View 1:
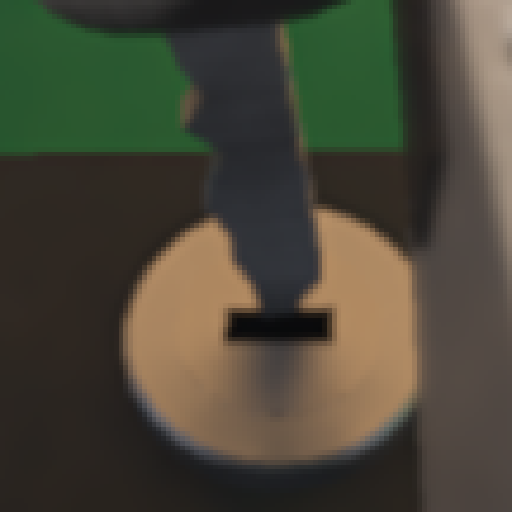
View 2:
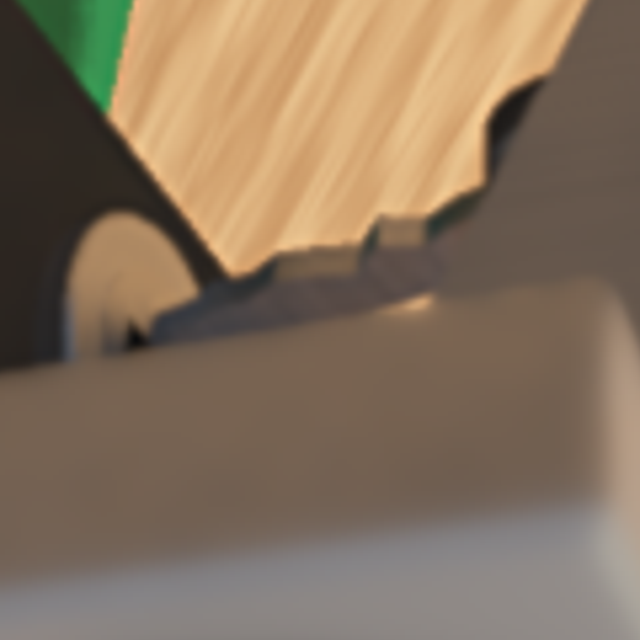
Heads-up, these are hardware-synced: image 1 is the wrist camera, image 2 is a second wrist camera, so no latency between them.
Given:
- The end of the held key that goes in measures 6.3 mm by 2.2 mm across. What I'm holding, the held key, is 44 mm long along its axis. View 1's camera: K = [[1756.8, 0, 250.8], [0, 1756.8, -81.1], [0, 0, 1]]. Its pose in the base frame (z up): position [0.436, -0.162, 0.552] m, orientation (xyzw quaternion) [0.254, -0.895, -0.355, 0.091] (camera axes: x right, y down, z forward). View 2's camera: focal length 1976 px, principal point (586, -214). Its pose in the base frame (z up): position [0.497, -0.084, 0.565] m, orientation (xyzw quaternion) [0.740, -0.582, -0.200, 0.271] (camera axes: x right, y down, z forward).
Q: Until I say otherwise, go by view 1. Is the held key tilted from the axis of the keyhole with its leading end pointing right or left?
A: right
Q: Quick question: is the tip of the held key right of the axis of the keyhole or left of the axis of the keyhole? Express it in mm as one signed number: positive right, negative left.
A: -0.1
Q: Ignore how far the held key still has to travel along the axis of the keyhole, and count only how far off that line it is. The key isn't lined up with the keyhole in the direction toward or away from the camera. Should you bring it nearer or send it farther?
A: Nearer
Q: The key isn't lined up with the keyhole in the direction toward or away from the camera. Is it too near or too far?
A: Too far
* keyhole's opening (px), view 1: (279, 325)
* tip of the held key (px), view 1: (276, 298)
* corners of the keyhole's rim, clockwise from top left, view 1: (224, 308), (333, 307), (334, 343), (223, 344)
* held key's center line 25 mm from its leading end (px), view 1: (216, 9)
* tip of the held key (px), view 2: (157, 337)
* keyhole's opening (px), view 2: (151, 363)
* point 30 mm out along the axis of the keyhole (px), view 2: (606, 255)
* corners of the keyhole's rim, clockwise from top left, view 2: (128, 315), (178, 374), (172, 410), (122, 351)
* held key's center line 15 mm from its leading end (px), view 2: (367, 267)
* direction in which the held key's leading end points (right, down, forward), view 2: [-0.91, 0.35, 0.24]
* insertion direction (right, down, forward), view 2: [-0.94, 0.27, 0.20]
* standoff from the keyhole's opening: 0.3 mm
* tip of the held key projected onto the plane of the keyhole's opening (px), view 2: (154, 337)
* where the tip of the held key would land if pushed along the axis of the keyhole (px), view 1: (276, 301)
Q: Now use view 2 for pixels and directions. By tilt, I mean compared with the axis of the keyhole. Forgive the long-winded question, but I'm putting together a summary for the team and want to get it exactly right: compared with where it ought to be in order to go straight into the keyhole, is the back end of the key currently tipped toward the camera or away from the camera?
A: Toward
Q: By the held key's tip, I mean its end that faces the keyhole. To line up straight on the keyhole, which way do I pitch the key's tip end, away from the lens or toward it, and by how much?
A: Toward the lens, 3°
